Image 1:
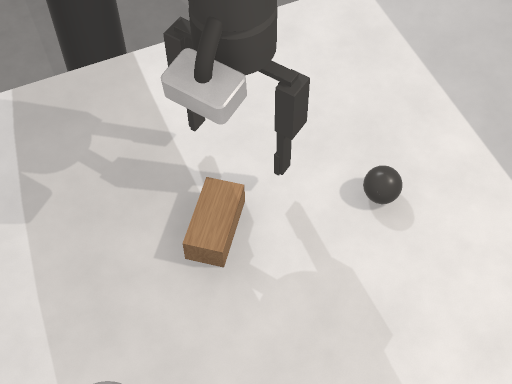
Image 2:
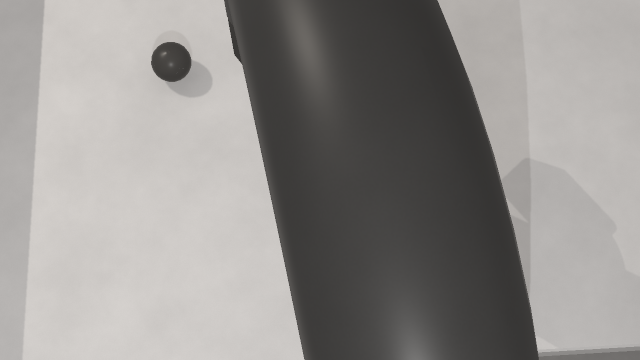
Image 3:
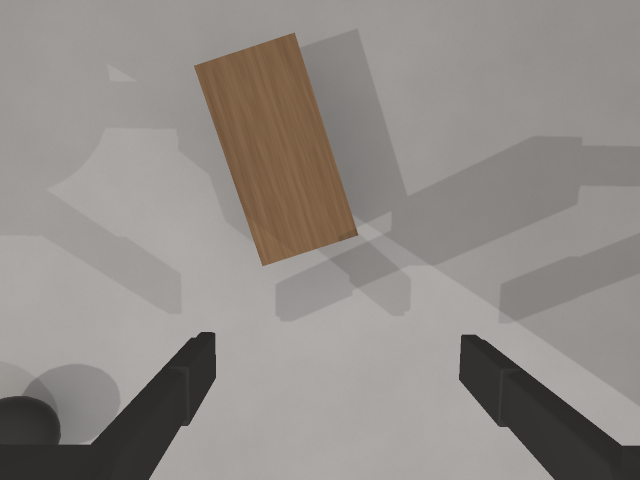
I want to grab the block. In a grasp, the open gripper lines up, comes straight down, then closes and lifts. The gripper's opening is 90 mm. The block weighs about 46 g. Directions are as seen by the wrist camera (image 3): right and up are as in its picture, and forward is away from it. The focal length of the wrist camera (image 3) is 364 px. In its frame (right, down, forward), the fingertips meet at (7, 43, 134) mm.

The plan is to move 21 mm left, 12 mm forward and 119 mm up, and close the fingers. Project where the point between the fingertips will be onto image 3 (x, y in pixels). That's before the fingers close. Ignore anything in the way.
(284, 51)

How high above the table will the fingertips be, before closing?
7 mm

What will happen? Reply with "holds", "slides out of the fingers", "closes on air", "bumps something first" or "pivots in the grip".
slides out of the fingers
